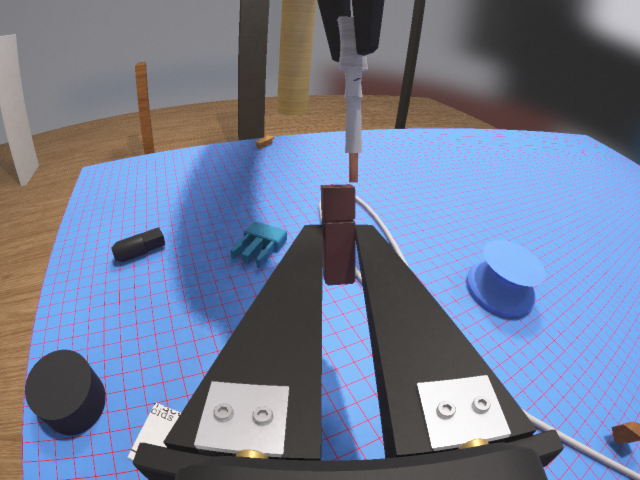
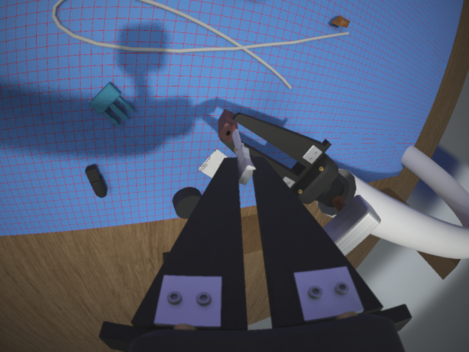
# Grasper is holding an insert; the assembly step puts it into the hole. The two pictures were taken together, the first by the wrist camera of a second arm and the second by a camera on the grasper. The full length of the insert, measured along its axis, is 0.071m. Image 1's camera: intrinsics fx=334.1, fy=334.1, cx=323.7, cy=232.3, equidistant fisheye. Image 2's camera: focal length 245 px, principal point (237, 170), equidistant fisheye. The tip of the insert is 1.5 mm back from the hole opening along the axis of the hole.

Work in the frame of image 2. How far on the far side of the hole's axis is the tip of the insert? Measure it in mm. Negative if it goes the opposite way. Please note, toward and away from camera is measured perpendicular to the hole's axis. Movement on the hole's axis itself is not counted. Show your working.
Image 2: leading end at (233, 127), hole at (228, 133)
Image 1: leading end at (353, 182), hole at (337, 186)
Let g be the gap along the axis, d the offset away from image 2's camera, and s the offset to the right in image 2
s ≈ 4.5 mm
In image 2 it looks -4.3 mm out along the axis: 0.37 g + 0.93 d - 0.03 s = -4.3
In image 1 it looks 1.6 mm out along the axis: 0.99 g - 0.08 d - 0.08 s = 1.6
Solving: g = 1.6 mm, d = -5.1 mm
Answer: -5.1
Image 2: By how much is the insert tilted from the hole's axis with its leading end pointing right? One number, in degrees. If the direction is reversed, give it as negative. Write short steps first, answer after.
Leading end at (233, 127)
50 mm back along its center line: (241, 157)
If it were straight, that would be at (237, 156)
The difference has a component of 3.6 px right
At about 1.67 px/mm, that's 3.6 / 1.67 = 2.2 mm
Its tail end leans asin(2.2 / 50) = 3° that way, so its leading end points left
Answer: -3
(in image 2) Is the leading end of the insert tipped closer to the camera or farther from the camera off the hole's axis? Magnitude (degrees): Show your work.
If it were straight, the insert would be seen about 20° from end-on
It's seen about 22° from end-on
Its tail end leans 22 - 20 = 2° farther from the camera, so its leading end points closer to the camera
Answer: Closer, 2°
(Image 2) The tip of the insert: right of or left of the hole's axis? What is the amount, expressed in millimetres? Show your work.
Leading end at (233, 127), hole at (228, 133)
Gap along the axis ≈ 1.5 mm
Pushed straight in, it lands at (233, 126)
Its miss has a component of 5.7 px right
Scale that way ≈ 1.27 px/mm
Offset = 5.7 / 1.27 = 4.5 mm
Answer: Right, 4.5 mm
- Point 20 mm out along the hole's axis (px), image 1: (336, 138)
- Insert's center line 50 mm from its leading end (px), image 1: (353, 64)
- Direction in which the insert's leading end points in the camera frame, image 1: [0.01, 0.95, 0.30]
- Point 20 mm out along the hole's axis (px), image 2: (229, 143)
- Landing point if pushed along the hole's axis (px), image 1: (353, 185)
